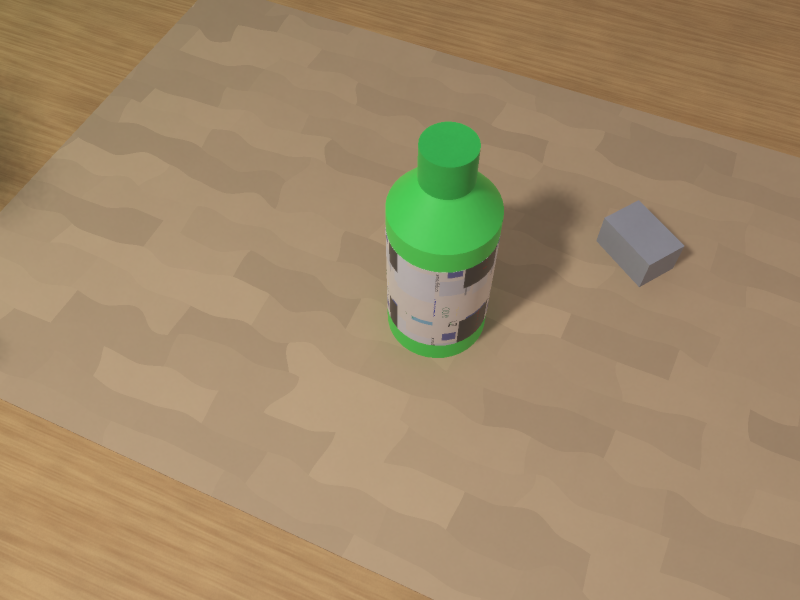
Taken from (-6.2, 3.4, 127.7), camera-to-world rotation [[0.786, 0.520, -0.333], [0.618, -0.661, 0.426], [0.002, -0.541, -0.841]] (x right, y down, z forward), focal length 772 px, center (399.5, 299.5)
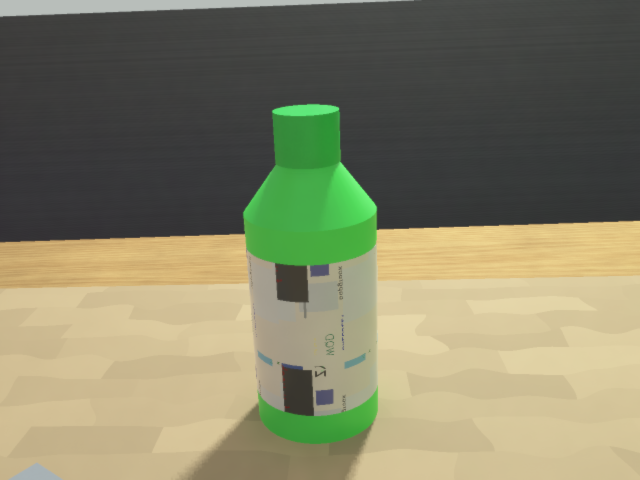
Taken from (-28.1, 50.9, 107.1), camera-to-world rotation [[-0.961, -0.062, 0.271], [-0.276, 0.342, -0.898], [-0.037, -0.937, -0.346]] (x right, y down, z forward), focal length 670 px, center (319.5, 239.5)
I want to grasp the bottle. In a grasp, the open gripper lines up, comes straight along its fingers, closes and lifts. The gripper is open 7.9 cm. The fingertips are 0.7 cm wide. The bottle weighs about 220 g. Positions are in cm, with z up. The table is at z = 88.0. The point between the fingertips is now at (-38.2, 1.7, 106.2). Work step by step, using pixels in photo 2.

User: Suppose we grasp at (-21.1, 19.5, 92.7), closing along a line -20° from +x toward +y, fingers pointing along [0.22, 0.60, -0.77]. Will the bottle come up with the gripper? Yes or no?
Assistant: Open fingertips: (307, 269) and (435, 302)
Their height above the table: 4.7 cm
Way in: clear.
Between the pads: nothing. They close 2.1 cm to the side of it.
Answer: No
